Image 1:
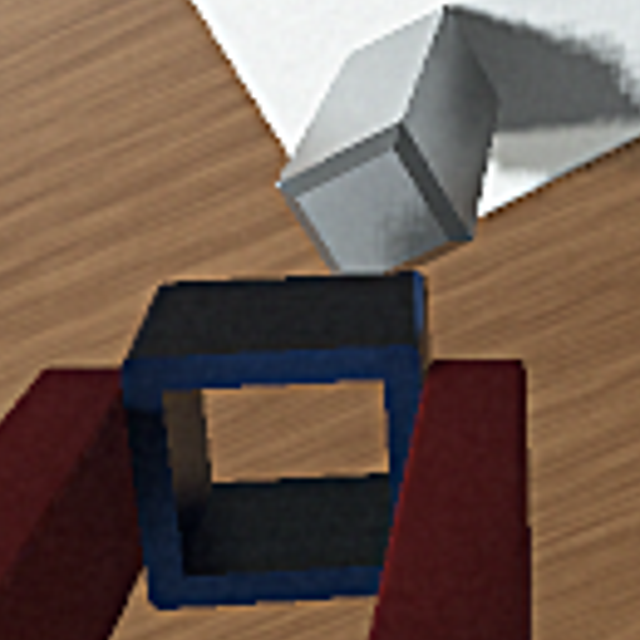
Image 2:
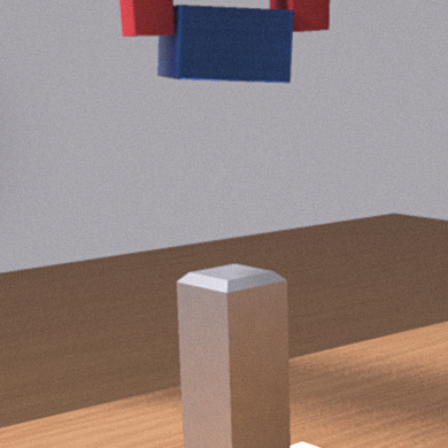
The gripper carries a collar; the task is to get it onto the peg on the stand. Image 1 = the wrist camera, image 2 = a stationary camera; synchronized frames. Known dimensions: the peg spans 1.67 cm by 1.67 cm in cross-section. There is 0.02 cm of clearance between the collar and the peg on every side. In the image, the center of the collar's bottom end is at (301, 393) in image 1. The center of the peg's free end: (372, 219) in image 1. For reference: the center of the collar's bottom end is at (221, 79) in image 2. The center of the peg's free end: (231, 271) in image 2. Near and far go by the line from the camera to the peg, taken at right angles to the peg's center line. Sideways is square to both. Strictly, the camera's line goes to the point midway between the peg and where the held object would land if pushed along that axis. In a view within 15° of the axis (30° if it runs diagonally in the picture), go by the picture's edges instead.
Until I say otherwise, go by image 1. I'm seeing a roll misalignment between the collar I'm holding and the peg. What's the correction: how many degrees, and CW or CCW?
26.9° CCW

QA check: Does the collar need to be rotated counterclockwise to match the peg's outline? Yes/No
Yes

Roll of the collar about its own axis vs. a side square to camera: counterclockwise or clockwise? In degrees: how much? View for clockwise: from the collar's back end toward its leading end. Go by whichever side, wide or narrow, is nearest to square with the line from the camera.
counterclockwise, 15.4°

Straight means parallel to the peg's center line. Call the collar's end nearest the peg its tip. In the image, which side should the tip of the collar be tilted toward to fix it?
Right

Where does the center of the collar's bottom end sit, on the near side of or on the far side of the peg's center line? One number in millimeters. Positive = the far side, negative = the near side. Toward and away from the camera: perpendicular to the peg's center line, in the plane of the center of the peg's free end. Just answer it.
+0.7
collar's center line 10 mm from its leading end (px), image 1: (288, 452)
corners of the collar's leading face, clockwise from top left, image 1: (155, 281), (426, 269), (438, 498), (181, 513)
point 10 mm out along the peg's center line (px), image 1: (360, 253)
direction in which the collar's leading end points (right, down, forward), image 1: [-0.10, -0.32, 0.94]
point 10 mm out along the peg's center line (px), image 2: (229, 225)
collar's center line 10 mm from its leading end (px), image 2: (223, 30)
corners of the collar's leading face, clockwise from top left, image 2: (156, 76), (261, 79), (292, 83), (176, 79)
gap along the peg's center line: 40.5 mm
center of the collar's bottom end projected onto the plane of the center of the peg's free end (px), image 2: (228, 272)
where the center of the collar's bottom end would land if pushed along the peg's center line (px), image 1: (365, 223)

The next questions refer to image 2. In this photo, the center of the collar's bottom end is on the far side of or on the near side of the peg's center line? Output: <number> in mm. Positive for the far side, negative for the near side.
-0.6
